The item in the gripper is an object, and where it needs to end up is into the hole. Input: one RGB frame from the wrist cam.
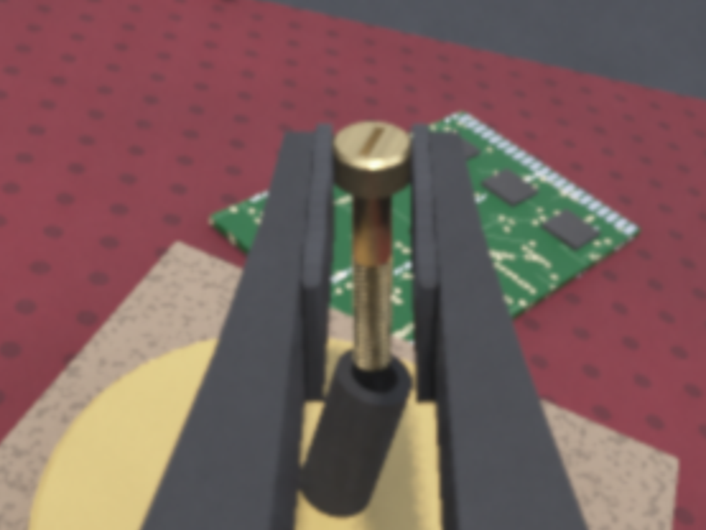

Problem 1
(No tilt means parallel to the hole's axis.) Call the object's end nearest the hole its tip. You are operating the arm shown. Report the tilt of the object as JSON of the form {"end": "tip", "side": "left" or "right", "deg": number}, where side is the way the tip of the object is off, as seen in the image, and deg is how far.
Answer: {"end": "tip", "side": "right", "deg": 15}
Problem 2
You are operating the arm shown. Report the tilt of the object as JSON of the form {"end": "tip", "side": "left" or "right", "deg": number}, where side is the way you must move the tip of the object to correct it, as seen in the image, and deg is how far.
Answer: {"end": "tip", "side": "left", "deg": 15}
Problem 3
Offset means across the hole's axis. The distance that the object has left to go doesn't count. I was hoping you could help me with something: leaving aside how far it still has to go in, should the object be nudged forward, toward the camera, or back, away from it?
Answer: forward
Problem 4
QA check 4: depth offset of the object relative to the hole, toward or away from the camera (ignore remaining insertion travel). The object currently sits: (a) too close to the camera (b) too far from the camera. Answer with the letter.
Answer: b
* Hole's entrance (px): (374, 374)
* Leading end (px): (372, 358)
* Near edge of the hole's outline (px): (369, 391)
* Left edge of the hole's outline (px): (351, 366)
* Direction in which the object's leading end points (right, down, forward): [0.00, 0.88, 0.47]
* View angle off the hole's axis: 48 degrees
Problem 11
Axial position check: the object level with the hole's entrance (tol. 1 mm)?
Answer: Yes
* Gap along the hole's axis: 0.6 mm
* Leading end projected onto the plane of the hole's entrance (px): (370, 362)
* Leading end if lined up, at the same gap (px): (376, 370)
